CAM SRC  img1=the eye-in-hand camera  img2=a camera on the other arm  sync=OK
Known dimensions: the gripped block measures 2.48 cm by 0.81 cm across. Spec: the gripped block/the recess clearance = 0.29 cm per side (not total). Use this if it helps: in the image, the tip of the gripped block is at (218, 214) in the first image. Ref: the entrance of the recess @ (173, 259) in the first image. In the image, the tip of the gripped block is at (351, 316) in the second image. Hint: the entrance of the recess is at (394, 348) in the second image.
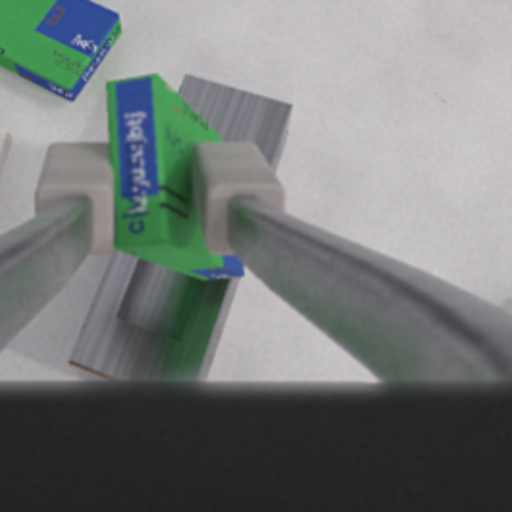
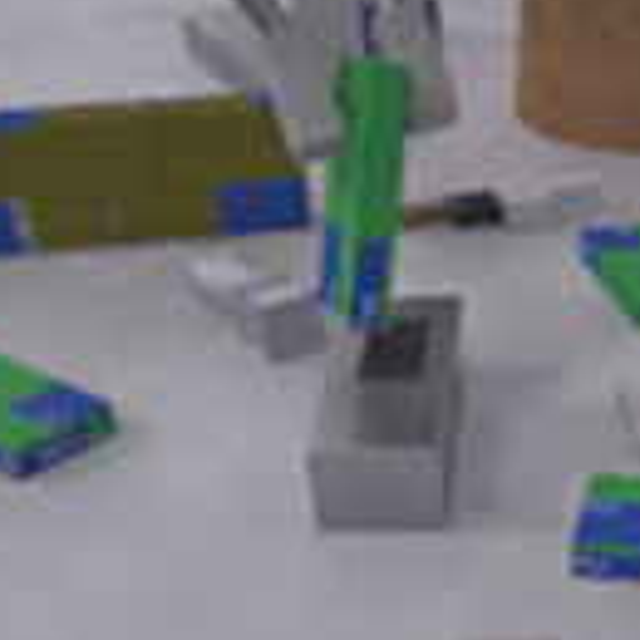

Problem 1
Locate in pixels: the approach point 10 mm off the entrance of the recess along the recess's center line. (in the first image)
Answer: (171, 243)

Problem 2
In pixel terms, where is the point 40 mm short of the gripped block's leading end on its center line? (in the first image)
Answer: (155, 172)

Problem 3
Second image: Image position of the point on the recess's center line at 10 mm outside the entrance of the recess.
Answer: (390, 304)

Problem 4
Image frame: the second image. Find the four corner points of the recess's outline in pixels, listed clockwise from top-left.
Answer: (370, 317), (432, 316), (421, 380), (353, 382)

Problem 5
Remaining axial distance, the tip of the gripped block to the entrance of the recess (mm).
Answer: 11 mm

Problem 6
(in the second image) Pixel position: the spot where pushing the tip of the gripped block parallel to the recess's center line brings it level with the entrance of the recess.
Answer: (357, 366)

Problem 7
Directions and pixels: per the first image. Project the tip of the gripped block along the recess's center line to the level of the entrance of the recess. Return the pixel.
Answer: (218, 233)

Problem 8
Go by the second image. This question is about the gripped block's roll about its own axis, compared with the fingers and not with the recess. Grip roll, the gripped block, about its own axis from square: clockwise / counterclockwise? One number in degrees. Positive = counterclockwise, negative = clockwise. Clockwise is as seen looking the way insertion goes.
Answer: +3

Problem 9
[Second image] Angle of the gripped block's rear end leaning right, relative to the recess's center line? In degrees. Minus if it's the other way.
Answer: +12

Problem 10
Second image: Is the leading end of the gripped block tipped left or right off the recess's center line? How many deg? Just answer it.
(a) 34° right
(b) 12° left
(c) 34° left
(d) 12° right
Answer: b

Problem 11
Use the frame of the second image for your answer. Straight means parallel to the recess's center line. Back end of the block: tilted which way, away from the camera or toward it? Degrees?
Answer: Away from the camera, 13°

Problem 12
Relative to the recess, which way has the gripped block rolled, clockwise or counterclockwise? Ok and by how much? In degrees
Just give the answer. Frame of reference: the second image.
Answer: counterclockwise, 22°

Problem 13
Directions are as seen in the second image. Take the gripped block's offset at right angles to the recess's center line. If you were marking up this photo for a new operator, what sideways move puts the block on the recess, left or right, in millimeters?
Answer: Right, 8 mm

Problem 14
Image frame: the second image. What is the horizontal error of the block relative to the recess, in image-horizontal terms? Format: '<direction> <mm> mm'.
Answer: left 8 mm

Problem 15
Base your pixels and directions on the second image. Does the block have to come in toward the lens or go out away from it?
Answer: out

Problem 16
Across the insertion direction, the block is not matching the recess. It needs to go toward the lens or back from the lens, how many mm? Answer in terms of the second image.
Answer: Back from the lens, 7 mm.

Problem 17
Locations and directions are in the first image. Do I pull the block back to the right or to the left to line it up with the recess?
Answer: left

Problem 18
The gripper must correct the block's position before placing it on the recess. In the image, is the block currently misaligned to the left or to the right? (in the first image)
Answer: To the right
